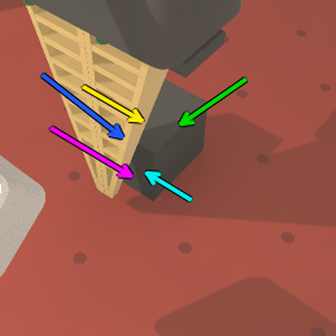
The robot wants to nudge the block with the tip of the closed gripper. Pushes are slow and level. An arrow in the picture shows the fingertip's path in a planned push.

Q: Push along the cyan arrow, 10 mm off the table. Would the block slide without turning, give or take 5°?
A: No
